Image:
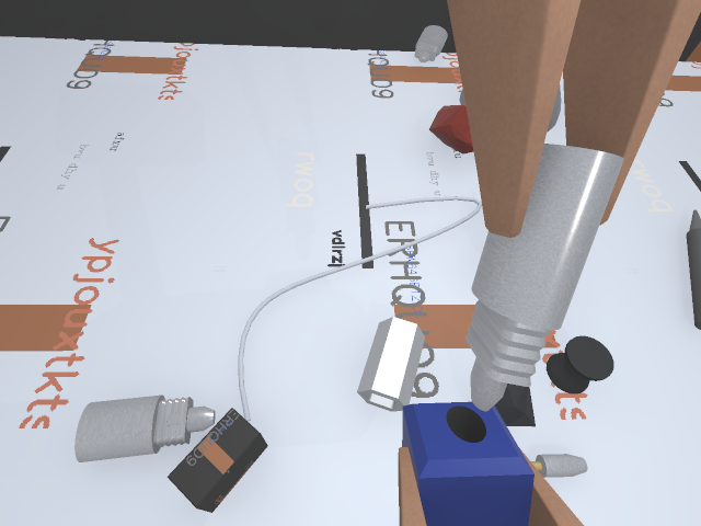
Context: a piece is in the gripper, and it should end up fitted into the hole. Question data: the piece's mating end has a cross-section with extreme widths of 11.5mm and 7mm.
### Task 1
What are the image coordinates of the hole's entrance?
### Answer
[465, 423]

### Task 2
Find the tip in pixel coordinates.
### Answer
[480, 402]

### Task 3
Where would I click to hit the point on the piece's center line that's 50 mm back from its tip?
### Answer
[550, 193]

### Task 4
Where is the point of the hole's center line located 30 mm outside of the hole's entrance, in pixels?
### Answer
[473, 304]

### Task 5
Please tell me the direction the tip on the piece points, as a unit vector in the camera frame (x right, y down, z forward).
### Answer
[-0.20, 0.94, 0.26]

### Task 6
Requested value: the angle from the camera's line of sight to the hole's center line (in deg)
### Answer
53 deg

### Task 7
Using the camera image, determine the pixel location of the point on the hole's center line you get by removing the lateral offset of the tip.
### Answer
[466, 407]

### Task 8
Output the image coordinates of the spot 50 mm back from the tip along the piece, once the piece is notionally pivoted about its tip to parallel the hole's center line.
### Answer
[495, 188]

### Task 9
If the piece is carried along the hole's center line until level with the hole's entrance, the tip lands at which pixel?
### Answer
[479, 418]

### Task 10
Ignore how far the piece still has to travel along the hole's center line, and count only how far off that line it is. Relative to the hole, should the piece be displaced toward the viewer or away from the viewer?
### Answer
Toward the viewer

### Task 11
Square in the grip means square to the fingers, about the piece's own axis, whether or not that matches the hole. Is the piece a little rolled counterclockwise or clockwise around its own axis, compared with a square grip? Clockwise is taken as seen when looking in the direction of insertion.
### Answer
Clockwise

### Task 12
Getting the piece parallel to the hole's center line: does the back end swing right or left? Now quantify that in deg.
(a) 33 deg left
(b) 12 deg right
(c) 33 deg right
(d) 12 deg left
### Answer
d

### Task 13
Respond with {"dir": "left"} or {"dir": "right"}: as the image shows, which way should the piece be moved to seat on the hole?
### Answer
{"dir": "left"}

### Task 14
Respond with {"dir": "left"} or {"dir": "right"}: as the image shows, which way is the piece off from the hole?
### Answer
{"dir": "right"}

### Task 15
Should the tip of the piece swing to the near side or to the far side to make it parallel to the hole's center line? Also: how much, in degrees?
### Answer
Far side, 5 deg

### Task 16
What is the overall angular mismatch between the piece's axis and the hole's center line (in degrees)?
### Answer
13 deg

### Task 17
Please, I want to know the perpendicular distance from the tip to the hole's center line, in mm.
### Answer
3.9 mm
